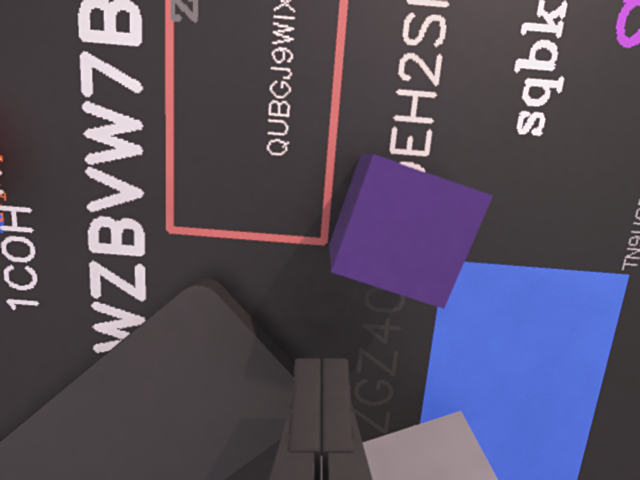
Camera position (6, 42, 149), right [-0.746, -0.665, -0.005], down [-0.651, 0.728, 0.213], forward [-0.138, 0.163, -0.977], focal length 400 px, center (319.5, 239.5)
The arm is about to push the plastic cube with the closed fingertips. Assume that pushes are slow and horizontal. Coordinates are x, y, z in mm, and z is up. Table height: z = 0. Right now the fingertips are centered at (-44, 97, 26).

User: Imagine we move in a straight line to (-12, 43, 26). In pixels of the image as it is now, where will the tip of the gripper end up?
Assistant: (361, 196)

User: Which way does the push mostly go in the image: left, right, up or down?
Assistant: up

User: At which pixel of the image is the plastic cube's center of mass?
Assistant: (398, 223)

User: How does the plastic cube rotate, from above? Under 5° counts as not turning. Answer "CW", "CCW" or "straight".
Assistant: CW

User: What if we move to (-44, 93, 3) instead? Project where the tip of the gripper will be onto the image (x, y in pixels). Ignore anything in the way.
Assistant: (329, 337)
